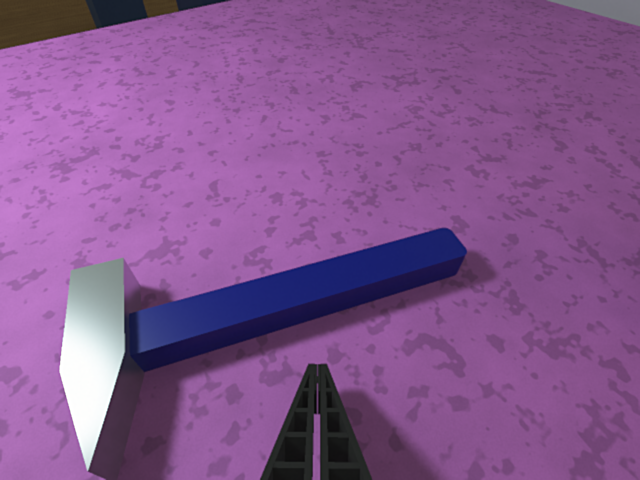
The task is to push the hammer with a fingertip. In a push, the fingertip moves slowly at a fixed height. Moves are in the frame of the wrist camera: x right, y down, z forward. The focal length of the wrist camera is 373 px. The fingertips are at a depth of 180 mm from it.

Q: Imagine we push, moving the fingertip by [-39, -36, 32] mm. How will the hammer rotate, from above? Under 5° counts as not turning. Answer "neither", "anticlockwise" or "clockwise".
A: anticlockwise

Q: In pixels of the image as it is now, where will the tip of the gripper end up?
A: [249, 290]
